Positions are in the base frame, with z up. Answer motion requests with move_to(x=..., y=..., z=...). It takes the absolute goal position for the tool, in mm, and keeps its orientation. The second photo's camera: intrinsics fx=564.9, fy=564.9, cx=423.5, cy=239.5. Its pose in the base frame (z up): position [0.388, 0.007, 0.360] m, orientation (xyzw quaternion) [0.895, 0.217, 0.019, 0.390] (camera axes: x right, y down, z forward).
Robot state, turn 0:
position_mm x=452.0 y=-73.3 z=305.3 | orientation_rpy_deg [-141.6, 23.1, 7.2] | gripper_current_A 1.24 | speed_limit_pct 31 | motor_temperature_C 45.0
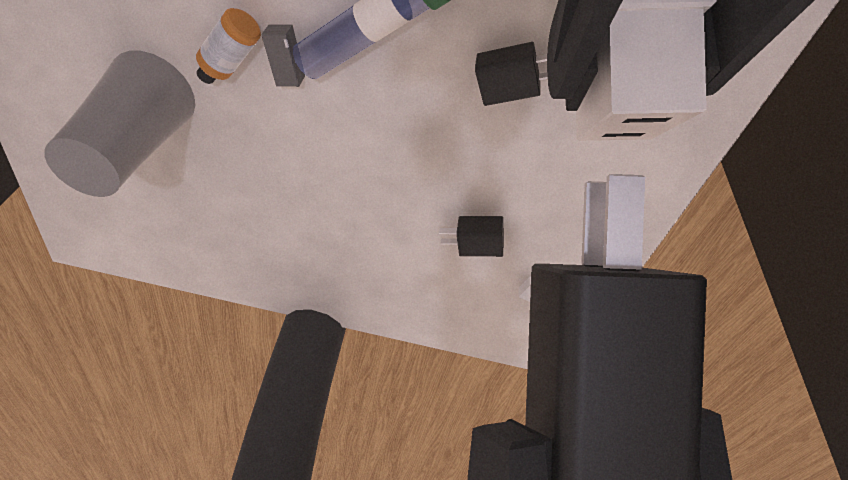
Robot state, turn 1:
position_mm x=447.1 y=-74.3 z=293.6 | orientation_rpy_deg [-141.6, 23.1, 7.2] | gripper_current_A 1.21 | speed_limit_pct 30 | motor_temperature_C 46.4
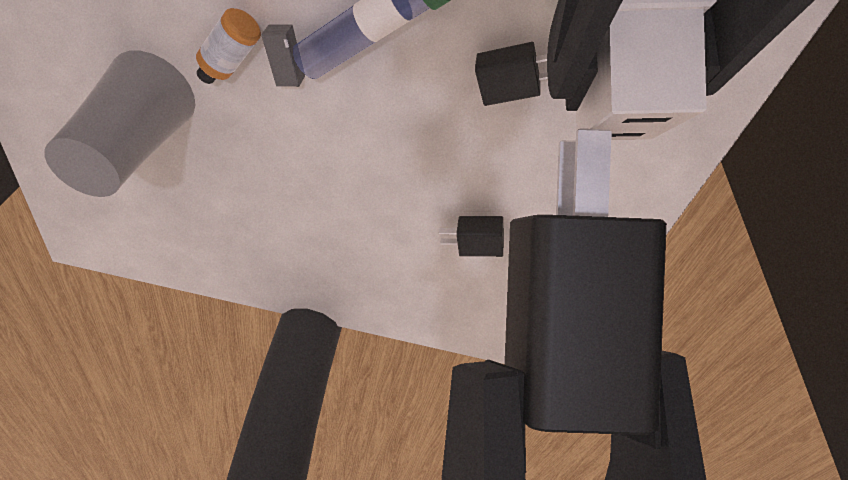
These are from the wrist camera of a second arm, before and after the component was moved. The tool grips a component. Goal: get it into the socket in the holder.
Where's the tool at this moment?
x=447.1 y=-74.3 z=293.6
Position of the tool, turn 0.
x=452.0 y=-73.3 z=305.3
